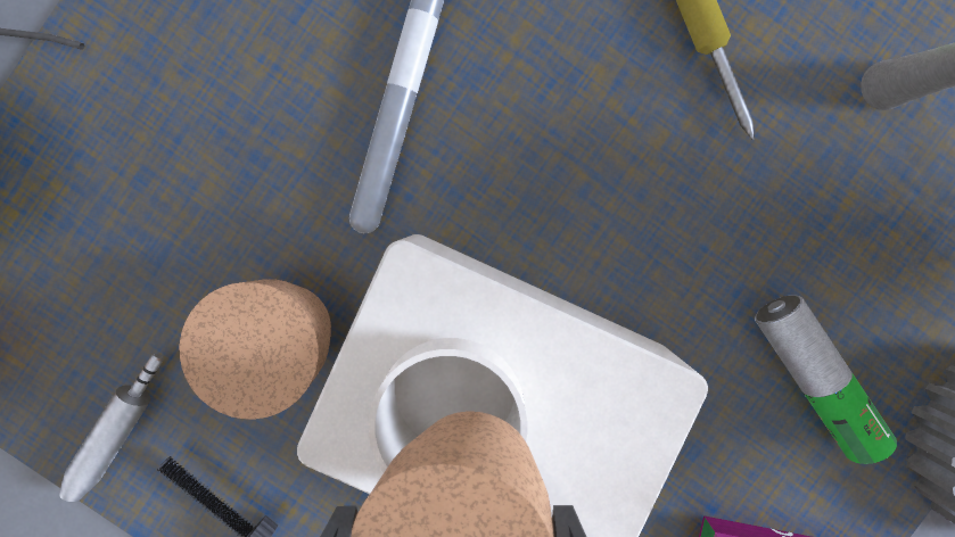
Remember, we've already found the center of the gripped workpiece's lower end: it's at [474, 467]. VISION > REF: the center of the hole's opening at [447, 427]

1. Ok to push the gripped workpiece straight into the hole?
No. Swing the gripped workpiece's rear end 6° to the right and 7° toward the viewer, pivoting on its leading end. Shift the gripped workpiece 7 mm to the left and 5 mm toward the viewer. Then slide it straight in.
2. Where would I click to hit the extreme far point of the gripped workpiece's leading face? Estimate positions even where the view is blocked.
[468, 521]
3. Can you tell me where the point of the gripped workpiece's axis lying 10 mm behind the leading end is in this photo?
[466, 497]
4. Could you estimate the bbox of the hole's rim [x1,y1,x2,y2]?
[375, 355, 520, 498]
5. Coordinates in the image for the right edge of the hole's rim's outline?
[520, 436]
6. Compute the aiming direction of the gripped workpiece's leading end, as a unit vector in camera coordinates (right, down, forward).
[0.11, -0.15, 0.98]
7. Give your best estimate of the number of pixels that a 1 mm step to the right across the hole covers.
4.3
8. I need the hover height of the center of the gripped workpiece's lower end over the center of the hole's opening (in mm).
8
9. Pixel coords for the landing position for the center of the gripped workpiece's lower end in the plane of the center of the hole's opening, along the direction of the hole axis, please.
[475, 450]
